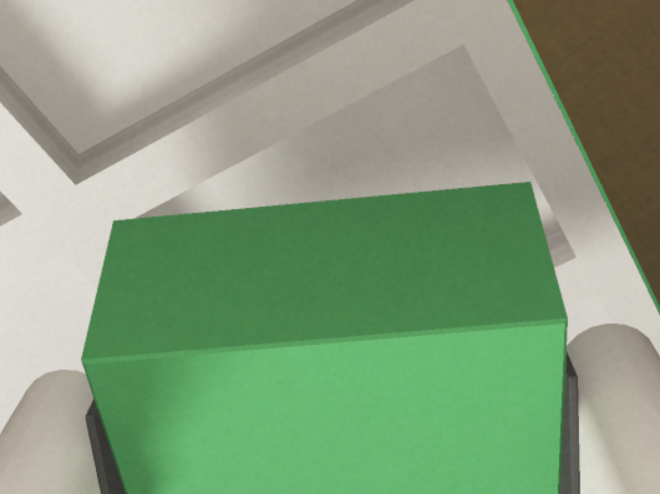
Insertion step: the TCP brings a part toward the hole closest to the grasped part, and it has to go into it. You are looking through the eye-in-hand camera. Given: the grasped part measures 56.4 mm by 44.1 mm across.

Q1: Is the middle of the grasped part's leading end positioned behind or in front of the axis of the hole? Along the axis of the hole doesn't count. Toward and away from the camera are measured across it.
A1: behind
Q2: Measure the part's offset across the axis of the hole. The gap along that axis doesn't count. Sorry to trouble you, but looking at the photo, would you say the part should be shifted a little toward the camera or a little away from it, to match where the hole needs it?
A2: toward
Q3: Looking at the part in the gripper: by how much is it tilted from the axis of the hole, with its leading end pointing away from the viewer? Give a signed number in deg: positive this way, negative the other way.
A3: +3
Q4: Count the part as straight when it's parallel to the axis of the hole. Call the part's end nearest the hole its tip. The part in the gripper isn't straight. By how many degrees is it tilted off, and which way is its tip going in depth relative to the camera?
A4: 3°, tip away from the camera
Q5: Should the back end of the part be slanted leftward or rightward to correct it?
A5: It should be slanted rightward.
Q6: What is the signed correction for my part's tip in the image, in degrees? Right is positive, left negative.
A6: -5°
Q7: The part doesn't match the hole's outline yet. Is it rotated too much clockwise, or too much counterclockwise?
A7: It's rotated too much clockwise.
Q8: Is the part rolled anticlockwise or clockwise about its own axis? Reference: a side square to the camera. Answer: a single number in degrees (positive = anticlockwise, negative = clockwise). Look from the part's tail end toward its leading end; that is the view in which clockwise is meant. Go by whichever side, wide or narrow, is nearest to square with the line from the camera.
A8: +5
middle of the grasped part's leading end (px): (335, 322)
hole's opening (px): (354, 243)
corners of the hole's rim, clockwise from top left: (114, 228), (463, 44), (576, 257), (269, 398)
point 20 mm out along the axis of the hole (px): (371, 331)
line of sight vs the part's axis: 41°
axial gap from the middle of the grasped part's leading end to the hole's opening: 0.015 m
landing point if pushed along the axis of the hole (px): (324, 256)
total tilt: 6°
